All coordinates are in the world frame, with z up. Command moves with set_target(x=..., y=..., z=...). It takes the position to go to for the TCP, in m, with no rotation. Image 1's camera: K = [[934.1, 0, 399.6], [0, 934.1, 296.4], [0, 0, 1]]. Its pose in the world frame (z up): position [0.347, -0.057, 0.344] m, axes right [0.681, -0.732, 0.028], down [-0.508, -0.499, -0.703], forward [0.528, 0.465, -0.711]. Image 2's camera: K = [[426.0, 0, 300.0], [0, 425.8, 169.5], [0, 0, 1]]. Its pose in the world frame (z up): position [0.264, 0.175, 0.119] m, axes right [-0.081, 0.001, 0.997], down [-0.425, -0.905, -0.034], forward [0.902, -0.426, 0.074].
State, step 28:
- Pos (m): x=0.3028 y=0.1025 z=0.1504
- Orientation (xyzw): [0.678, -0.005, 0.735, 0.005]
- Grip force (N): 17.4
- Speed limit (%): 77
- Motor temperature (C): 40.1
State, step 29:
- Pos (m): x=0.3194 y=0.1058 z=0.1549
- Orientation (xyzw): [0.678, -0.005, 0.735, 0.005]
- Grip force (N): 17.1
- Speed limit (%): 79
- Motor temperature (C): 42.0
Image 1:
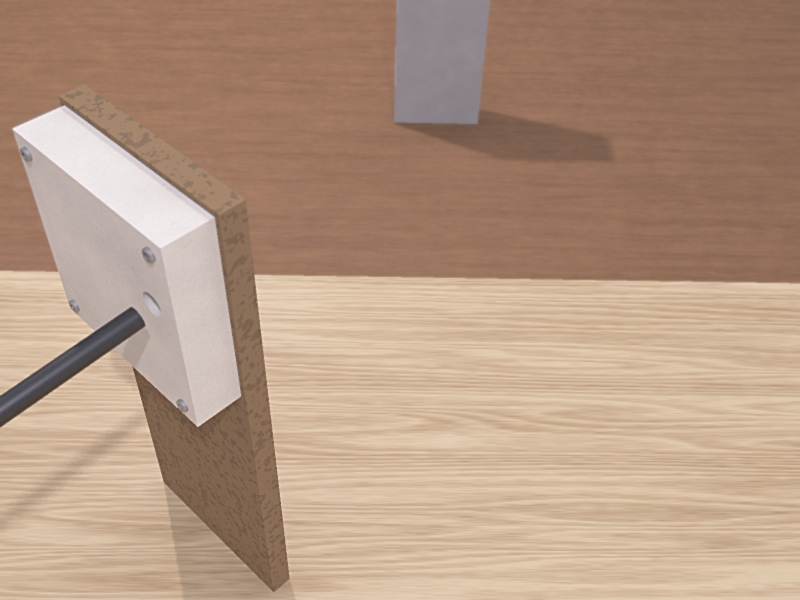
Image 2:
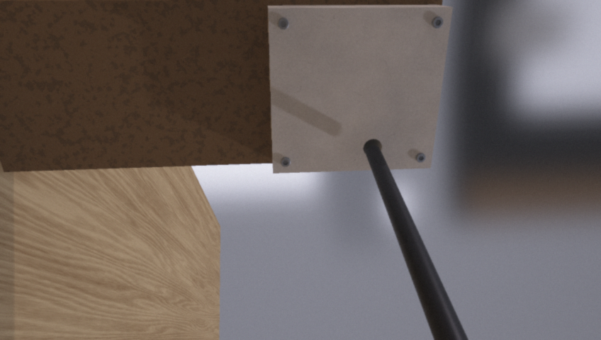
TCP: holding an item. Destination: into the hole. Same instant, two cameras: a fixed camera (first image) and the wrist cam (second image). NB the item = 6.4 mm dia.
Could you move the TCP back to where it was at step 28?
set_target(x=0.3028, y=0.1025, z=0.1504)

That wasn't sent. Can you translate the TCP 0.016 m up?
set_target(x=0.3194, y=0.1058, z=0.1709)

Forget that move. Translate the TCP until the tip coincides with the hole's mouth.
set_target(x=0.3242, y=0.1058, z=0.1558)

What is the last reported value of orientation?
[0.678, -0.005, 0.735, 0.005]
